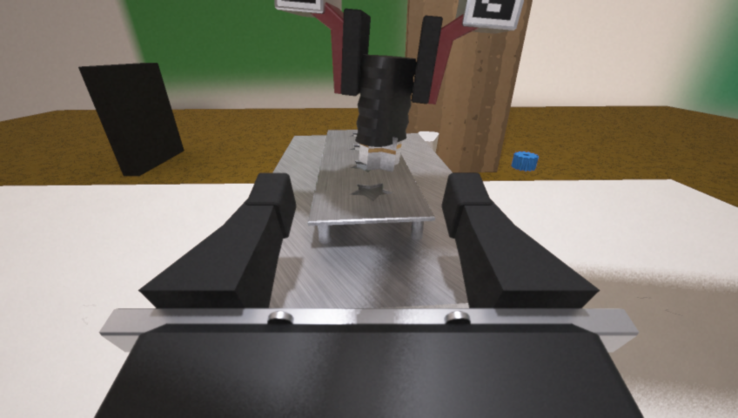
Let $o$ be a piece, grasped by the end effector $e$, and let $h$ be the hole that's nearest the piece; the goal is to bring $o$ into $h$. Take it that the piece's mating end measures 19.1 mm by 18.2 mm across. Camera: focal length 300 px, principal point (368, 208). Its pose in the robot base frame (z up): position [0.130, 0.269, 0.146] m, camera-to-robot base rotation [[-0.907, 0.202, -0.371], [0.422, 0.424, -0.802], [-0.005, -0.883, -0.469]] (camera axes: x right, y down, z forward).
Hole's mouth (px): (371, 190)
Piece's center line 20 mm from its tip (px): (383, 121)
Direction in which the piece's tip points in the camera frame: [-0.08, 0.87, 0.48]
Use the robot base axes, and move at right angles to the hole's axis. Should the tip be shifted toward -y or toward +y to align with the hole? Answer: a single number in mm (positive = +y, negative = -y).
2.9
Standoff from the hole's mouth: 10.9 mm
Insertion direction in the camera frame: [0.00, 0.88, 0.47]
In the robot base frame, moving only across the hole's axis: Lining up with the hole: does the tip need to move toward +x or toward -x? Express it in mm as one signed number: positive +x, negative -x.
5.4
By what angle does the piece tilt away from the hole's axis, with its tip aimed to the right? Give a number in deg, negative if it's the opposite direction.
-5
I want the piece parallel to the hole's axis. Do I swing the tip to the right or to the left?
Right
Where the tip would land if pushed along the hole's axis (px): (378, 186)
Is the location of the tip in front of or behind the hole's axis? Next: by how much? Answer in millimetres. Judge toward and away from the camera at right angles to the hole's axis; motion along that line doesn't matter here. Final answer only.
Behind, 5.0 mm
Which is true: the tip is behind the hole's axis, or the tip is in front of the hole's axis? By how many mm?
Behind, 5.0 mm
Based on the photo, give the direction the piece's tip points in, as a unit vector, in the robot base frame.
[0.07, -0.05, -1.00]
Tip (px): (379, 164)
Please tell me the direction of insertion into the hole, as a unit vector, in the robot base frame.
[0.00, 0.00, -1.00]
